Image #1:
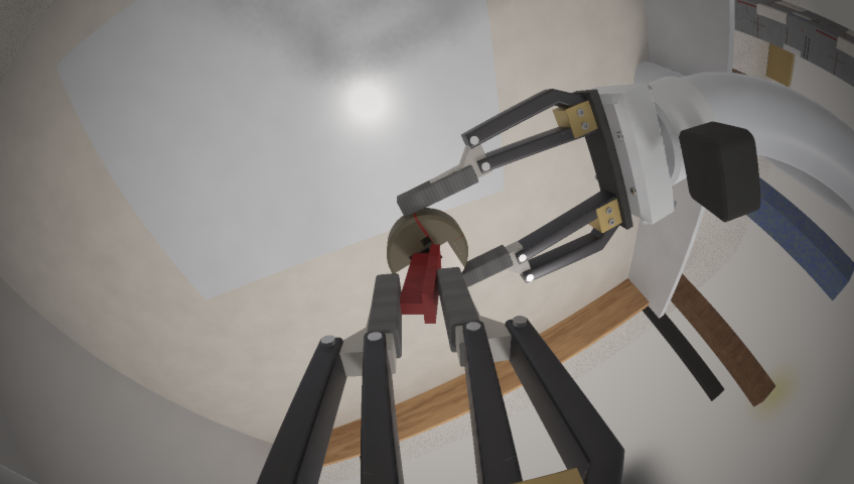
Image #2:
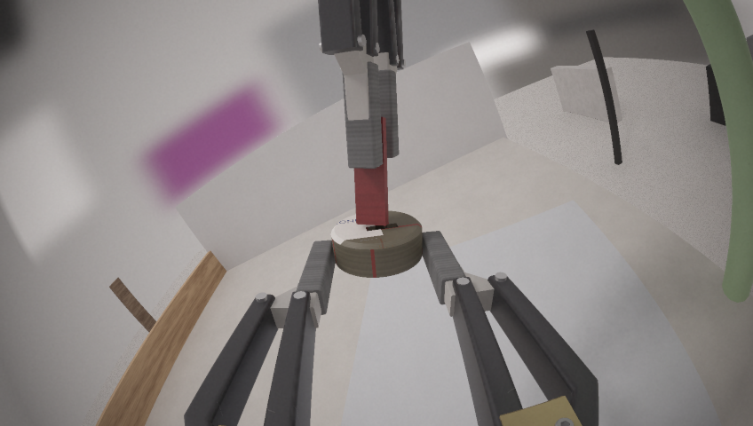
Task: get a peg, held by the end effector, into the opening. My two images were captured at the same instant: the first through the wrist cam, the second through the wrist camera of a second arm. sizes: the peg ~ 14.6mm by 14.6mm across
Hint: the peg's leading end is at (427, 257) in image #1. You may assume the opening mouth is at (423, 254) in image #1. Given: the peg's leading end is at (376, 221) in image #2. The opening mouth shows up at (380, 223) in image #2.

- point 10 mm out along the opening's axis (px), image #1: (425, 261)
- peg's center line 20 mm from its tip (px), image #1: (423, 275)
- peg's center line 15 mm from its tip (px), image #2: (375, 190)
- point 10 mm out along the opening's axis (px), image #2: (378, 204)
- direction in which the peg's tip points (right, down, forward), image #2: [0.03, 0.98, 0.18]
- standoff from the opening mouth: 1 mm
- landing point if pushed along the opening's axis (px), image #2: (376, 224)
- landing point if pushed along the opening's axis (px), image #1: (426, 256)
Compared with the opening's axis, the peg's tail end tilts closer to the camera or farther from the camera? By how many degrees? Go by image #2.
9 degrees farther
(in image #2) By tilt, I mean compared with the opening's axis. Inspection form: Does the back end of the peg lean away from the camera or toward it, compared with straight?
The back end leans 9° away from the camera.
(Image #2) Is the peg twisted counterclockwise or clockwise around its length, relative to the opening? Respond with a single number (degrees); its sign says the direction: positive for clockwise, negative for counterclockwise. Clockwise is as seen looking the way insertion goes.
+28
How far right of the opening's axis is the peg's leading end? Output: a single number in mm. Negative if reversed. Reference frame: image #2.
-2
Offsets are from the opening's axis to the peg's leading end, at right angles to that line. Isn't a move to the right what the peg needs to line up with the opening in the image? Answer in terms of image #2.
Yes
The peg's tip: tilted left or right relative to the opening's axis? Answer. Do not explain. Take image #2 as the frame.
left
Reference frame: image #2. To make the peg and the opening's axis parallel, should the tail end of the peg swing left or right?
left
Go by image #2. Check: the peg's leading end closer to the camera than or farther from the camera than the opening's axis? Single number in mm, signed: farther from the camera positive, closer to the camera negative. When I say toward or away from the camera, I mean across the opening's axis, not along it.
-1
